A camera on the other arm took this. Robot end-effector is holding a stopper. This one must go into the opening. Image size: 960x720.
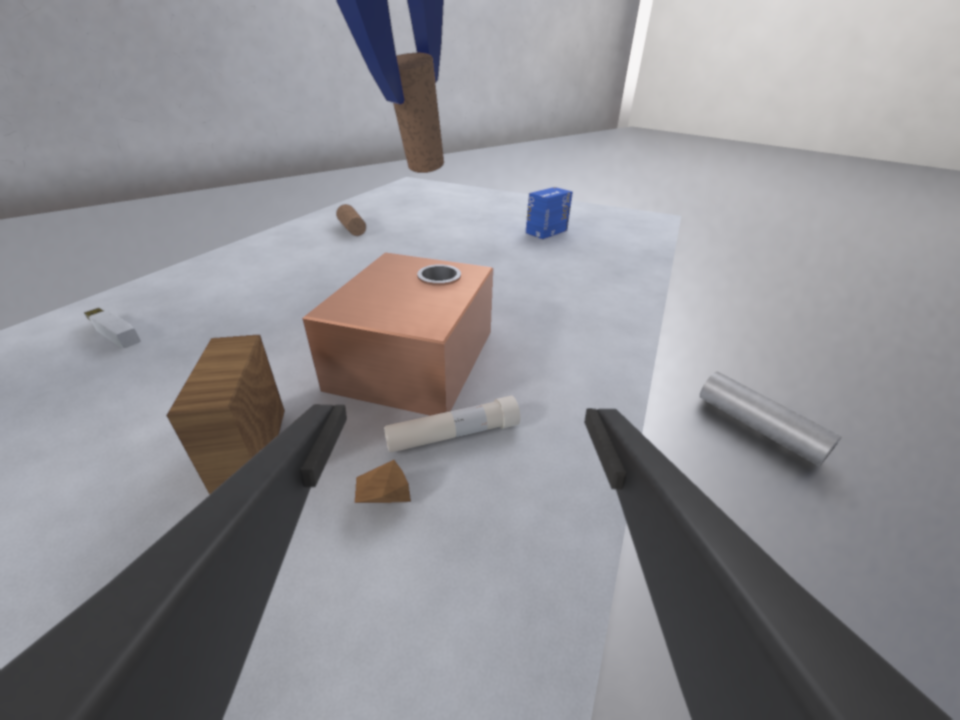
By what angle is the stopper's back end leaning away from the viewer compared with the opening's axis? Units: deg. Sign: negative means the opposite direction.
-15

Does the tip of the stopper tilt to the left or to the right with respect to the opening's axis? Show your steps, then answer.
Tip at [426, 163]
30 mm back along its center line: [414, 94]
If it were straight, that would be at [422, 90]
The difference has a component of 8.5 px to the left
At about 2.35 px/mm, that's 8.5 / 2.35 = 3.6 mm
Its back end leans asin(3.6 / 30) = 7° that way, so its tip points to the right
Answer: Right

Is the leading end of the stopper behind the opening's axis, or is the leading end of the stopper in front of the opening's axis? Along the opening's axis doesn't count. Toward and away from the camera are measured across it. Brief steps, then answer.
Tip at [426, 163], opening at [439, 273]
Gap along the axis ≈ 54.8 mm
Pushed straight in, it lands at [431, 270]
Its miss has a component of 2.6 px away from the viewer
Scale that way ≈ 0.76 px/mm
Offset = 2.6 / 0.76 = 3.4 mm
Answer: Behind
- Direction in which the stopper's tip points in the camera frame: [0.06, 0.63, 0.77]
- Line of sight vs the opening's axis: 66 deg
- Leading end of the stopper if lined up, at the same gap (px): [435, 165]
